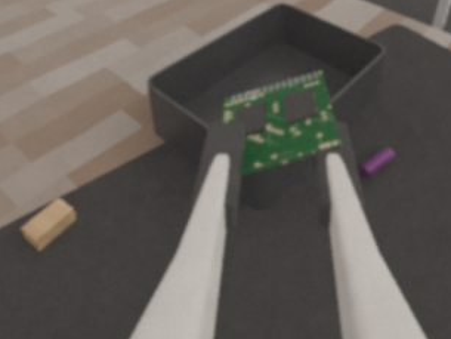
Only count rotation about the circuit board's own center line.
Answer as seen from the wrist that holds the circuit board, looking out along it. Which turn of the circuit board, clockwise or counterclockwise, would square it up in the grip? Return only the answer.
clockwise
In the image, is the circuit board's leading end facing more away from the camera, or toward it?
away
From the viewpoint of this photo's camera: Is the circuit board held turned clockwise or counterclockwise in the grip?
counterclockwise
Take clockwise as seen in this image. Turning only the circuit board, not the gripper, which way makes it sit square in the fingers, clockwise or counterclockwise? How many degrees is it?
clockwise, 17 deg
